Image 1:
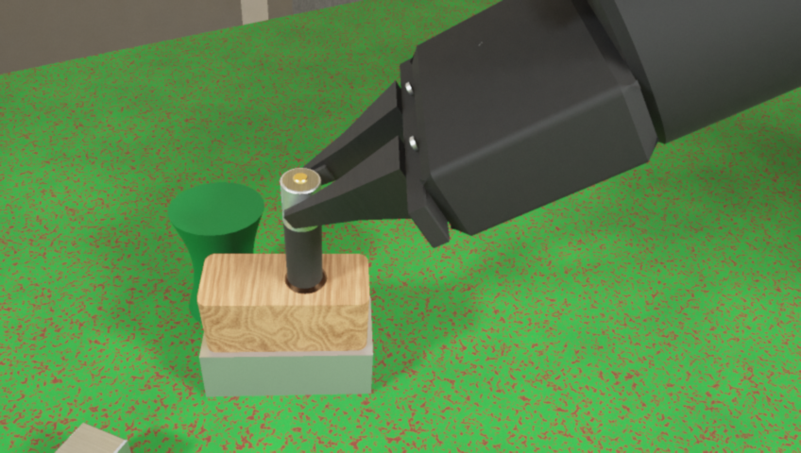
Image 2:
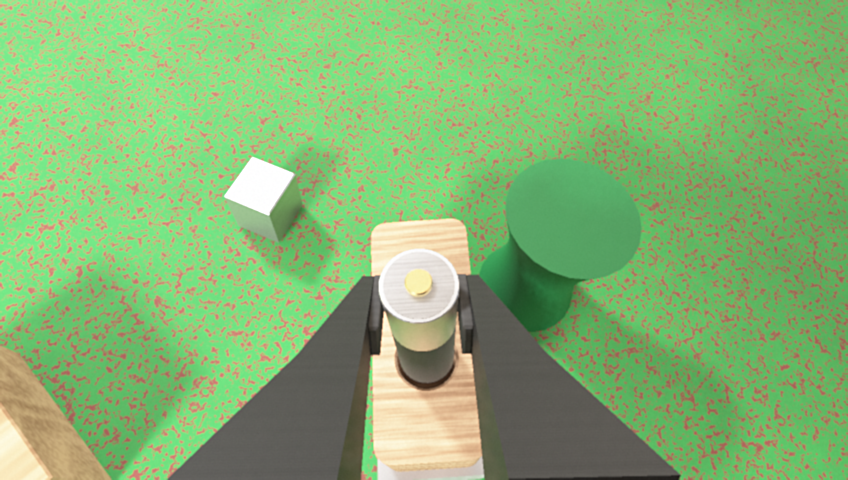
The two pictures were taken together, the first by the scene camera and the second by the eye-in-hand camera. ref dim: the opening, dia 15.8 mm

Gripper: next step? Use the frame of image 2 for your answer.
It's lined up and straight, so guide it straight in.
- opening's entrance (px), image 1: (305, 278)
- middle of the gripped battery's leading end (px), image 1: (305, 275)
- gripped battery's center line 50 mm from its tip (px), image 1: (300, 179)
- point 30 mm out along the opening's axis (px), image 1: (303, 224)
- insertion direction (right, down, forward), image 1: [-0.07, 0.73, 0.68]
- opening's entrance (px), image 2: (426, 357)
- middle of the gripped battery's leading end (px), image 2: (426, 355)
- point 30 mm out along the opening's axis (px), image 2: (422, 323)
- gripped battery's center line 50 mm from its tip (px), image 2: (418, 284)
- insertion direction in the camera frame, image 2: [0.02, 0.45, 0.89]
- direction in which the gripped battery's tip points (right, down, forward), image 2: [0.02, 0.45, 0.89]
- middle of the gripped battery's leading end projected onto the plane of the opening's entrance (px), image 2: (426, 356)
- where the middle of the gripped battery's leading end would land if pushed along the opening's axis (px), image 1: (305, 278)
